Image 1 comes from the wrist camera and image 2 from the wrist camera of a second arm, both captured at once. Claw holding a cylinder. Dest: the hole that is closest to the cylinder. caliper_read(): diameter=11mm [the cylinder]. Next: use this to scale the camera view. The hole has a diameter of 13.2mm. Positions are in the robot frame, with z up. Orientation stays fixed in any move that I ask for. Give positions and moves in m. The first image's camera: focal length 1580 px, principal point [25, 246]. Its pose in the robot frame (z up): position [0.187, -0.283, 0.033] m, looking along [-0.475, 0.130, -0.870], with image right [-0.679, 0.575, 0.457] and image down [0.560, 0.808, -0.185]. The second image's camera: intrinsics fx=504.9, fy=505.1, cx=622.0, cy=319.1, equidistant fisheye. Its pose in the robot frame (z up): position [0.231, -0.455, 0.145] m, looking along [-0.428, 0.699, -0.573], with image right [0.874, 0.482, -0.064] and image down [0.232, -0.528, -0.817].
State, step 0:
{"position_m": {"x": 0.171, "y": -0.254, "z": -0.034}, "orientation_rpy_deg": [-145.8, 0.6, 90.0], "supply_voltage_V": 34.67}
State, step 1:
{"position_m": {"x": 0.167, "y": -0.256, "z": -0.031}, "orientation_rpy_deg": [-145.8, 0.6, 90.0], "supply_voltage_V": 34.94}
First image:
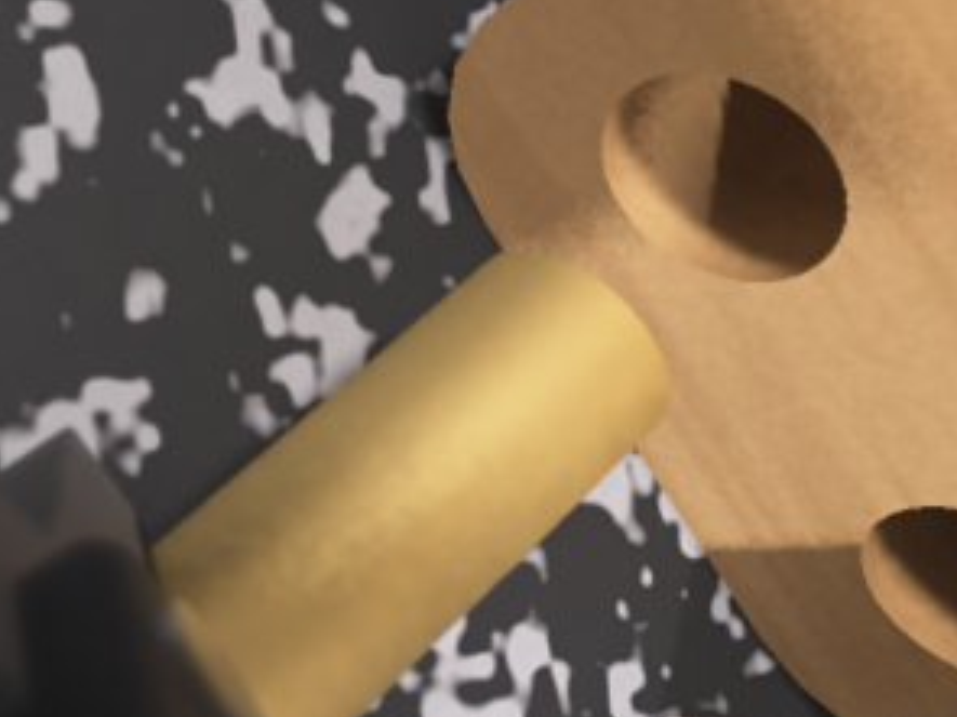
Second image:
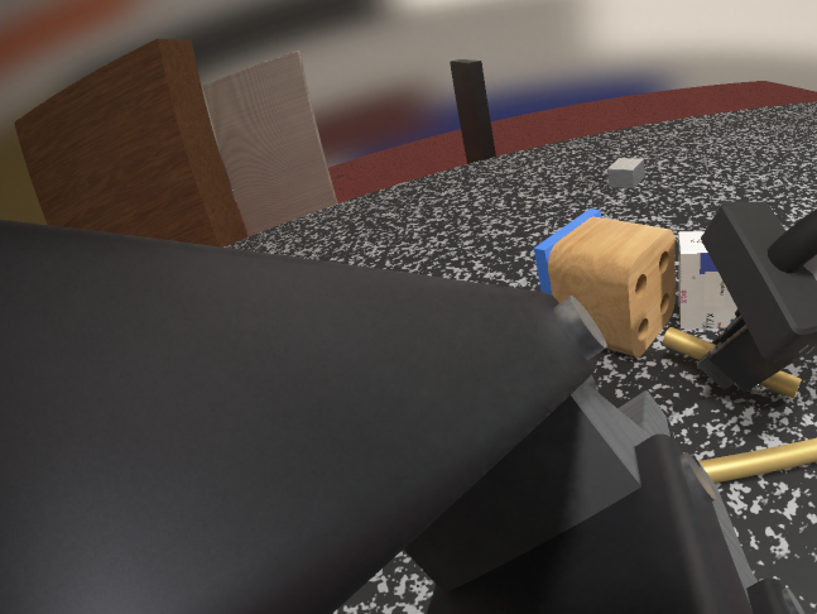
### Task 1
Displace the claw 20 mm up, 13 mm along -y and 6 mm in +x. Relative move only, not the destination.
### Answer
{"x": 0.006, "y": -0.013, "z": 0.020}

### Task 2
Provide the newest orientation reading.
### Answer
[-145.8, 0.6, 90.0]

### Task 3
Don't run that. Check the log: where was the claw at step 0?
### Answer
{"x": 0.171, "y": -0.254, "z": -0.034}
